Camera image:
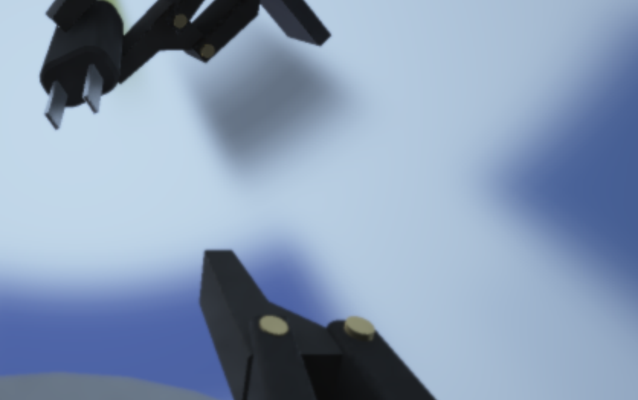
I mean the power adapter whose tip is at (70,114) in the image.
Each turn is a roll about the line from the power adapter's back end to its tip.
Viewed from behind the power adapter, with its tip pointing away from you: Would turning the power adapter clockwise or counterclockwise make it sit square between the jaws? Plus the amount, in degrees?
clockwise, 14.2°

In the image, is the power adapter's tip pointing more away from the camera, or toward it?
toward
